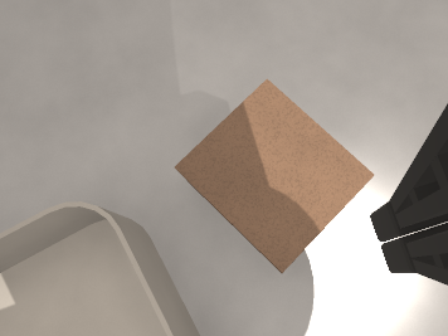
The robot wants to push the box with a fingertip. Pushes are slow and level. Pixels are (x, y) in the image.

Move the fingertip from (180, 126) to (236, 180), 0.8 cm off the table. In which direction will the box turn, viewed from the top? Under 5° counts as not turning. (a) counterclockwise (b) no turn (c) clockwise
a
